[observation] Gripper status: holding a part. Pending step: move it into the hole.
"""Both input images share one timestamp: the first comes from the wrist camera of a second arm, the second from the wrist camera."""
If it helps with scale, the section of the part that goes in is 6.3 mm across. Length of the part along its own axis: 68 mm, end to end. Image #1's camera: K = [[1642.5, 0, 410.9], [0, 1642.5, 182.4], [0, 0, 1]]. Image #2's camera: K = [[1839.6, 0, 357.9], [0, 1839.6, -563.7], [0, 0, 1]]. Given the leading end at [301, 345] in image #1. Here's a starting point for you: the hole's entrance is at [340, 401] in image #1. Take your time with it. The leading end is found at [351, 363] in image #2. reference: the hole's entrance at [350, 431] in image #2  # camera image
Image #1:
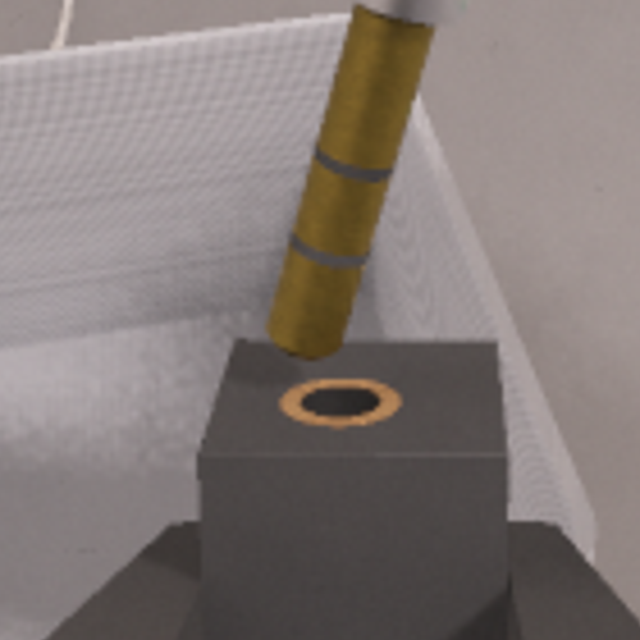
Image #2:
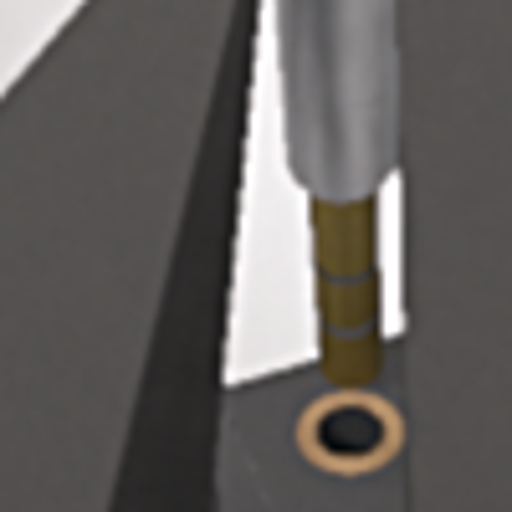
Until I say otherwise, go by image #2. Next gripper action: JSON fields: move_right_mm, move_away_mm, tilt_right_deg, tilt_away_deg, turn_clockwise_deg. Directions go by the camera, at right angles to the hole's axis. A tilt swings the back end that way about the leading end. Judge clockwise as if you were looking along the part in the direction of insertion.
{"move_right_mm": -0.2, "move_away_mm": -3.6, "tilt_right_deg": 1, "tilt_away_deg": 17, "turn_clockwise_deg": 0}
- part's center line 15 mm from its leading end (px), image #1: [348, 180]
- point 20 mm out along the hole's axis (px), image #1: [337, 160]
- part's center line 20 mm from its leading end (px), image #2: [344, 226]
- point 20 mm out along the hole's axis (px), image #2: [346, 241]
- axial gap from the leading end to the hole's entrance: 4 mm
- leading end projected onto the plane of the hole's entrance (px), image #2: [352, 402]
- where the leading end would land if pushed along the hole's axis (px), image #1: [302, 394]
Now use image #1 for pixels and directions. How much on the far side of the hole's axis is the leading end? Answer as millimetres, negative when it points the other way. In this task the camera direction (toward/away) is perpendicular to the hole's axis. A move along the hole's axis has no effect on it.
2
